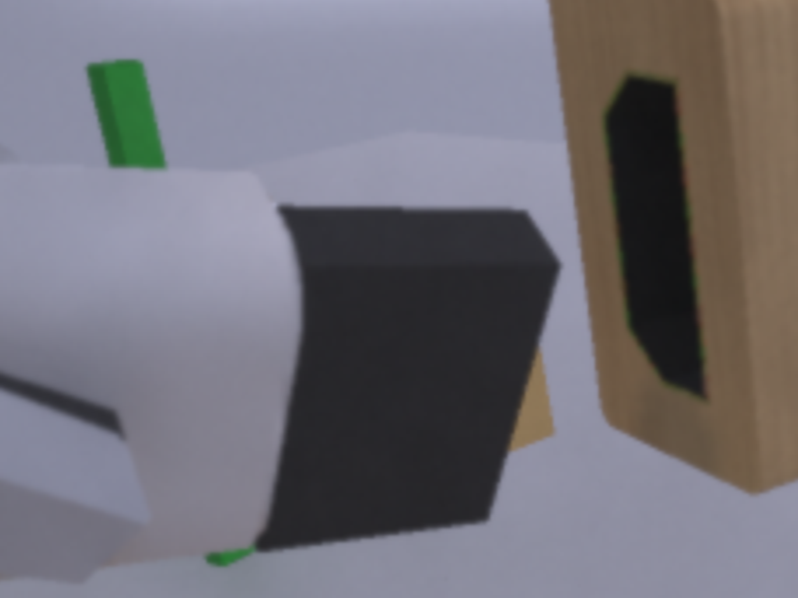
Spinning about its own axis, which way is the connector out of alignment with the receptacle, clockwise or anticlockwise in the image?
It's out clockwise.
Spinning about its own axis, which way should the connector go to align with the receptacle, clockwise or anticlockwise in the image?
It should go anticlockwise.
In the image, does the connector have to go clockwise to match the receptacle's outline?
No.
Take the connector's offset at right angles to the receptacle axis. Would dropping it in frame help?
No
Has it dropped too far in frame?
Yes
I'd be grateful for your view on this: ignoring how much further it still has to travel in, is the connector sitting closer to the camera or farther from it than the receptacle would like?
farther
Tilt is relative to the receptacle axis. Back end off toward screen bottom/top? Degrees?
Toward screen top, 10°
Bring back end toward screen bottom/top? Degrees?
Toward screen bottom, 10°
